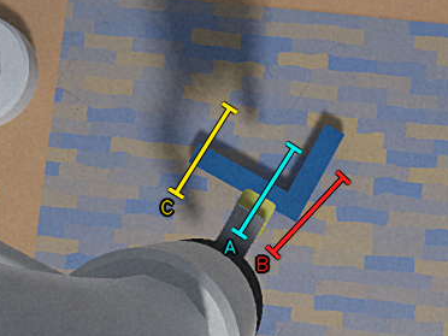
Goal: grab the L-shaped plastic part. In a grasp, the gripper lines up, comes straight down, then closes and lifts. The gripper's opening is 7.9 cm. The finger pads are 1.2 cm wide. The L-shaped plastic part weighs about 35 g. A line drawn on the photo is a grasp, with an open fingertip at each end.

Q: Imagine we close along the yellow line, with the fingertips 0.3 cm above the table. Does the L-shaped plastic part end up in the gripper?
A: Yes.
